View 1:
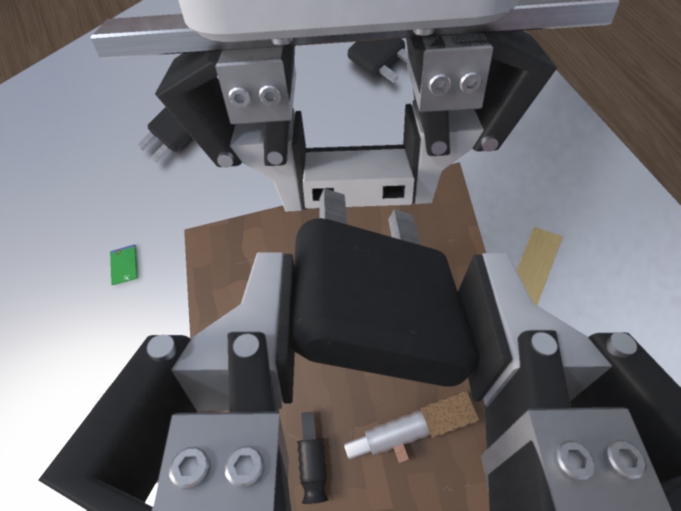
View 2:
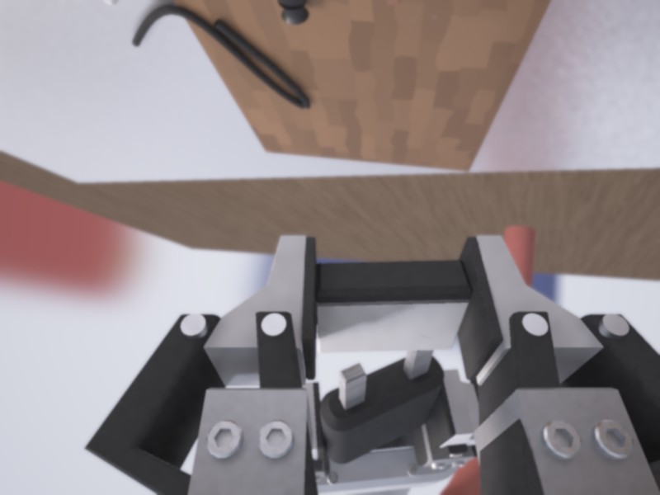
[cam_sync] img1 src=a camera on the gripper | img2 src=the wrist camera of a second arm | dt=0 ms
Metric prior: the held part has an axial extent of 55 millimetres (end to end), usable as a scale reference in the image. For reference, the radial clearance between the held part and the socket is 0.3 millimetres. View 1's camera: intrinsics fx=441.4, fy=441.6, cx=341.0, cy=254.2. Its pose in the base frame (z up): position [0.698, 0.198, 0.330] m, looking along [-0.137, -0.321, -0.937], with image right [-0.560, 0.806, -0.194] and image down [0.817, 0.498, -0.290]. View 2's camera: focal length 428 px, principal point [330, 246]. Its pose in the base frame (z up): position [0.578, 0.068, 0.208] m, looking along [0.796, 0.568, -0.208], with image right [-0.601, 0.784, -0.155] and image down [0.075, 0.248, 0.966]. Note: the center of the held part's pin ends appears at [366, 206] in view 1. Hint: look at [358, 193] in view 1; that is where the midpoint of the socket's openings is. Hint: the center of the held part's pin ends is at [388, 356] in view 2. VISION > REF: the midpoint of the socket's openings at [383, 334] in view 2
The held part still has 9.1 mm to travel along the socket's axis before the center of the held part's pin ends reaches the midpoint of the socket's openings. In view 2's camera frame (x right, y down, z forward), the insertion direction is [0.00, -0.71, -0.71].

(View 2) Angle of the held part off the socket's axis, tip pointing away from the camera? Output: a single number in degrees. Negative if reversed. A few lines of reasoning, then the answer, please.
Tip at [388, 356]
50 mm back along its center line: [378, 424]
If it were straight, that would be at [375, 429]
The difference has a component of 5.8 px further from the camera
At about 2.76 px/mm, that's 5.8 / 2.76 = 2.1 mm
Its back end leans asin(2.1 / 50) = 2° that way, so its tip points nearer to the camera
=> -2
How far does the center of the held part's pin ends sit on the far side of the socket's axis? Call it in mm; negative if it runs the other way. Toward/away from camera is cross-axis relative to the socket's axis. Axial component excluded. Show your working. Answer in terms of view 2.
View 2: tip at [388, 356], socket at [383, 334]
View 1: tip at [366, 206], socket at [358, 193]
Let g be the gap along the axis, d the offset away from view 2's camera, and s the offset to the right in view 2
s ≈ 2.2 mm
In view 2 it looks 5.5 mm out along the axis: 0.56 g - 0.83 d + 0.01 s = 5.5
In view 1 it looks 4.0 mm out along the axis: 0.53 g + 0.84 d - 0.15 s = 4.0
Solving: g = 9.0 mm, d = -0.5 mm
=> -0.5
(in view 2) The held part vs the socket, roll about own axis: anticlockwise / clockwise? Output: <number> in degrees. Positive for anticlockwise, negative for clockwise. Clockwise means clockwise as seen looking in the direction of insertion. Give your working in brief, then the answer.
Across its tip, its midline runs from [342, 376] to [432, 336]
Matched to the socket, that would run from [337, 358] to [440, 354]
So it's rolled about 23° clockwise
=> -23
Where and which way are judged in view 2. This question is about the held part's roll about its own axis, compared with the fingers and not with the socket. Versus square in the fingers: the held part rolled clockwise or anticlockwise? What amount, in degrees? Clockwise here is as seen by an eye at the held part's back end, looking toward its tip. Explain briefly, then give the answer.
Across its tip, its midline runs from [342, 376] to [432, 336]
Square in the fingers, that would run from [337, 360] to [439, 351]
So it's rolled about 19° clockwise
=> Clockwise, 19°
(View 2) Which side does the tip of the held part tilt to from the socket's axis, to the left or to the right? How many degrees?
Left, 1°
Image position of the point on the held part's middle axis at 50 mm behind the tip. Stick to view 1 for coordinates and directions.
[387, 344]
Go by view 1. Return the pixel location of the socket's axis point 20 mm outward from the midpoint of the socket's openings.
[362, 231]
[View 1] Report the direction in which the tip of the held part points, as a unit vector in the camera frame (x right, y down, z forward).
[-0.04, -0.67, 0.75]
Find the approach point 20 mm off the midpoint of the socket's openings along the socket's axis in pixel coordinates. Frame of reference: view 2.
[377, 372]
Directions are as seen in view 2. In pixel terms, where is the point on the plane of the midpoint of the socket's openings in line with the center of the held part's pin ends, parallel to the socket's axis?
[391, 337]
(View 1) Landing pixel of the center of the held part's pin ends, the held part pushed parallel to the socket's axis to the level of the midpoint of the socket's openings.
[365, 190]
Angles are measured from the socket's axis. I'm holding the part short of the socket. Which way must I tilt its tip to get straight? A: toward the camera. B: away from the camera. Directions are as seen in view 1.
B
